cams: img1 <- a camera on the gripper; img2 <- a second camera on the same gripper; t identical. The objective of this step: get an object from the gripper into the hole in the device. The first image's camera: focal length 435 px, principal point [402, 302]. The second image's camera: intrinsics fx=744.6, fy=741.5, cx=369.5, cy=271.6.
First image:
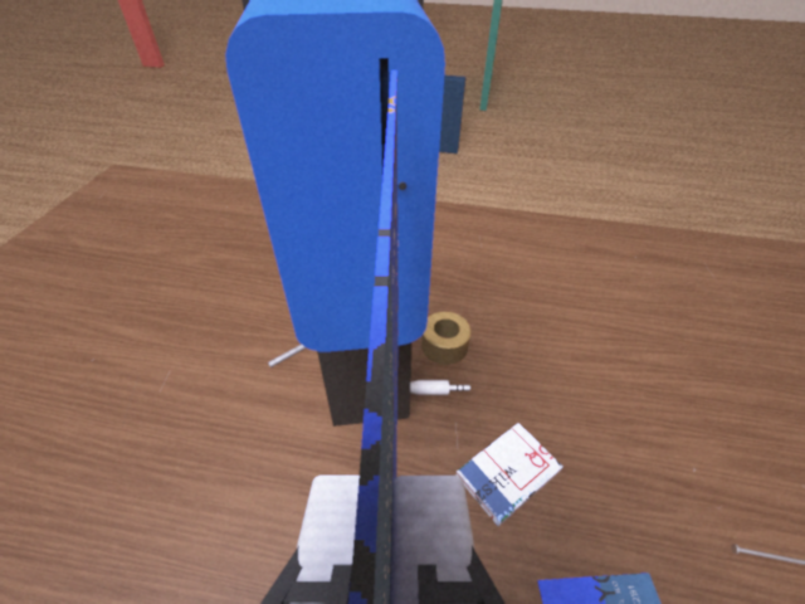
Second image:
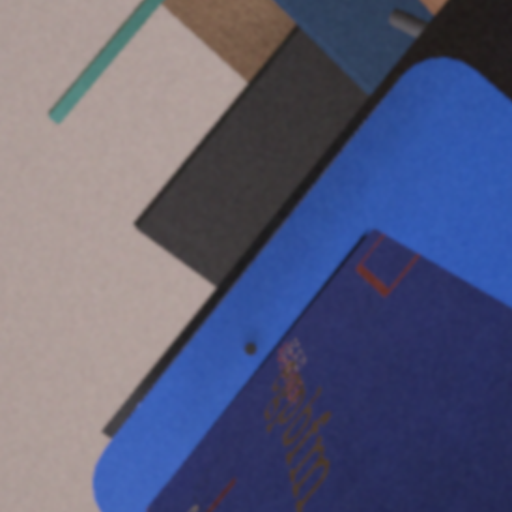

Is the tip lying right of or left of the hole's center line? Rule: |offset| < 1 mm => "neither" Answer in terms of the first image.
right
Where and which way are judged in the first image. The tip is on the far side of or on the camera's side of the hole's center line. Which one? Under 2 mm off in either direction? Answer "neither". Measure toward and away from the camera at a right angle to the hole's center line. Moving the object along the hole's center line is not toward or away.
neither
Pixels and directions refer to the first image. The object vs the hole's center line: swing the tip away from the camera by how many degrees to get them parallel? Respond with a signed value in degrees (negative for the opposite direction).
-6
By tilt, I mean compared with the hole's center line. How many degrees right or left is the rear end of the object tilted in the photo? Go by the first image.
6° left.
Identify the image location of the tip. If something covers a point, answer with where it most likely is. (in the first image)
[395, 205]
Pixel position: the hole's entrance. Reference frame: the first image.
[386, 186]
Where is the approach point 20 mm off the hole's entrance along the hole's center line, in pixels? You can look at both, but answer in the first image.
[395, 237]
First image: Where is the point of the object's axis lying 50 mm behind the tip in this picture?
[391, 383]
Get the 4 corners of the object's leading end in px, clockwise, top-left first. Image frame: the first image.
[391, 78], [396, 78], [398, 295], [395, 295]
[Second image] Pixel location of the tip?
[262, 369]
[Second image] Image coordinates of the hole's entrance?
[268, 362]
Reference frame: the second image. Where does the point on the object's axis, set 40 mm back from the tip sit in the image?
[283, 491]
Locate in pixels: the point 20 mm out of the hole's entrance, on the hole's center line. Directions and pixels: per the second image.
[272, 384]
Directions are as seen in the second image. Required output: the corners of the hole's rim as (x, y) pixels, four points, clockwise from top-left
[366, 229], [375, 236], [167, 501], [158, 494]
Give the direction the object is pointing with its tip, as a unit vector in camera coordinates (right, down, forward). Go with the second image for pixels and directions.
[-0.19, -0.17, 0.97]
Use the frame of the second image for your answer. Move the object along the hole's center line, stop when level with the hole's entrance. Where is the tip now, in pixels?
[261, 360]
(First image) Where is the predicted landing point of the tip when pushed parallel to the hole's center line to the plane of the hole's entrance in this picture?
[391, 184]
